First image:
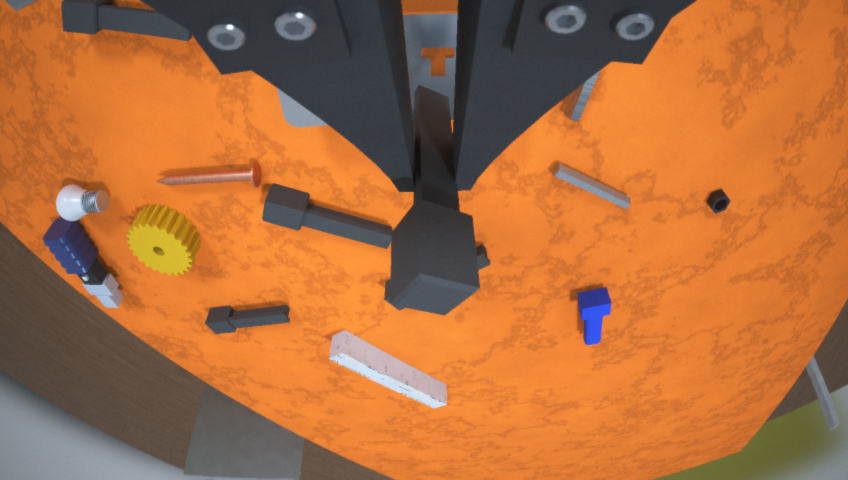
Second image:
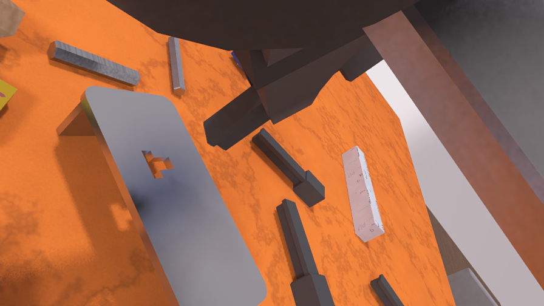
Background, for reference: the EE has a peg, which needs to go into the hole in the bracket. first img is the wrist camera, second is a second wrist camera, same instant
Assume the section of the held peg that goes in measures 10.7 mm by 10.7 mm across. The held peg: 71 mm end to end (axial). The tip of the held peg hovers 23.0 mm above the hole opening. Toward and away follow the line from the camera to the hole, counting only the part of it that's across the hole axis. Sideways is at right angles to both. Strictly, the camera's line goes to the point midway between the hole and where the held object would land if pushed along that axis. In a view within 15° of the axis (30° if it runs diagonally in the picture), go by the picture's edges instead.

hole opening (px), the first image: [438, 62]
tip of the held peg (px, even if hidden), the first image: [426, 101]
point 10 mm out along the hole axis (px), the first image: [438, 73]
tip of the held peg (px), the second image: [214, 140]
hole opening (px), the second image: [160, 163]
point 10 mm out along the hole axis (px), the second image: [176, 149]
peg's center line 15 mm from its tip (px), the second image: [247, 116]
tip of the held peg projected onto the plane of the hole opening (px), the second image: [173, 173]
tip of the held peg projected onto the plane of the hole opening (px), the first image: [426, 73]

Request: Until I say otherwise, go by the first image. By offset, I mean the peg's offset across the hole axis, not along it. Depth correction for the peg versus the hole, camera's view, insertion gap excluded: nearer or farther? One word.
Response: nearer

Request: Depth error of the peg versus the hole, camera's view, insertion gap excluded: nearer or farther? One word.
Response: farther

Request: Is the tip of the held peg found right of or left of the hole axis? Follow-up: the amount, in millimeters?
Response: 4.6 mm left

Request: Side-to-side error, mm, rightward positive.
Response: -4.6 mm

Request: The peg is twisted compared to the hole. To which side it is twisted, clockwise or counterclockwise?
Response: Clockwise

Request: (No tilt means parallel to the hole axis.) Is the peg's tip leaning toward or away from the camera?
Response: It's leaning toward the camera.

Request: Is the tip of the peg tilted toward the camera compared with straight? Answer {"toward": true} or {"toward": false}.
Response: {"toward": true}
